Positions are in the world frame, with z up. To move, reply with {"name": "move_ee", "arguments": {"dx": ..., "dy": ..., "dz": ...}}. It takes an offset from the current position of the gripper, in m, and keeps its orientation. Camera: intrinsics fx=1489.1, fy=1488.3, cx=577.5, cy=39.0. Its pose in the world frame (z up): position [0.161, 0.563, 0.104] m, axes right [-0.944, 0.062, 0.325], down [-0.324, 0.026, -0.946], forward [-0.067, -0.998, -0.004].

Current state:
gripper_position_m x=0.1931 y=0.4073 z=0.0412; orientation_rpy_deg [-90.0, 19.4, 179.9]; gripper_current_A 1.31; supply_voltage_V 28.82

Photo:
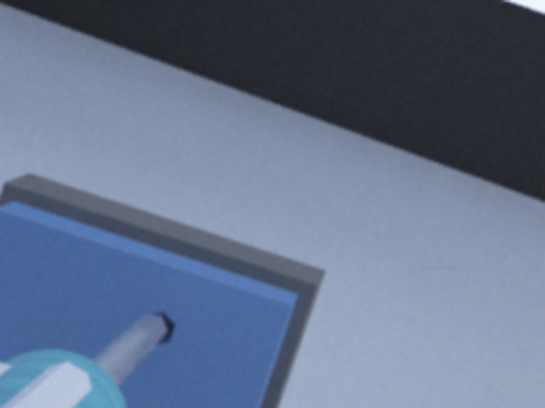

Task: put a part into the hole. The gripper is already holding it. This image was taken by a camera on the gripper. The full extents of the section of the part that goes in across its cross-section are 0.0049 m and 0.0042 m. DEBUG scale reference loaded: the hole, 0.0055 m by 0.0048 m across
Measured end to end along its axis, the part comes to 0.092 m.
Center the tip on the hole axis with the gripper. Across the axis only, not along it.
{"name": "move_ee", "arguments": {"dx": -0.0004, "dy": 0.0000, "dz": -0.0008}}
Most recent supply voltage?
28.82 V
